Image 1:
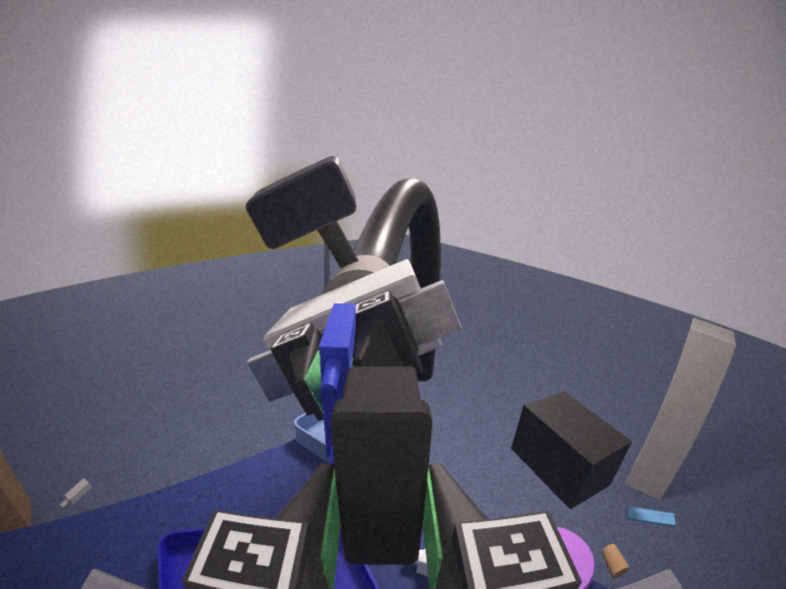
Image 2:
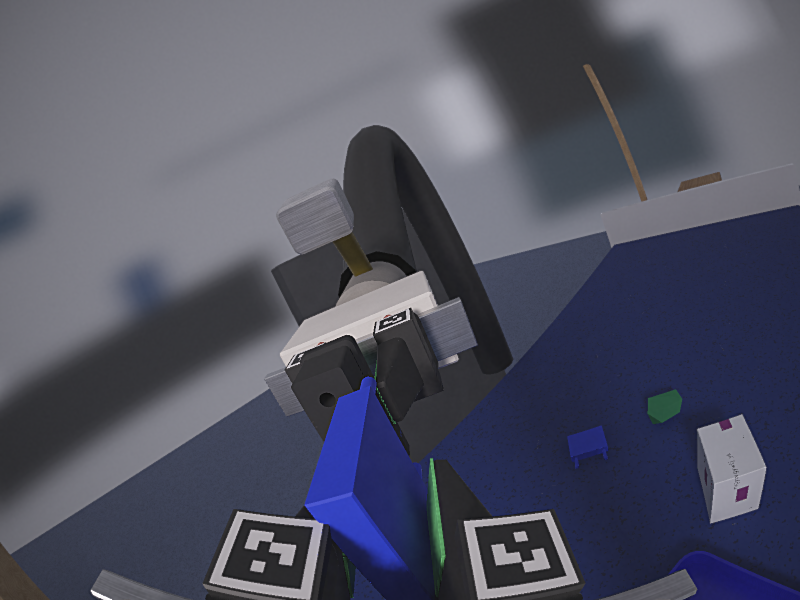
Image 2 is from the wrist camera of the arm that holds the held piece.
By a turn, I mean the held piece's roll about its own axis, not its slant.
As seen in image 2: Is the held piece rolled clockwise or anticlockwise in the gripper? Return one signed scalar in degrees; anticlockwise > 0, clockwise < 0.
+25

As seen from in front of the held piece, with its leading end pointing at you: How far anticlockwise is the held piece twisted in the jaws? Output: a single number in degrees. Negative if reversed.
-25
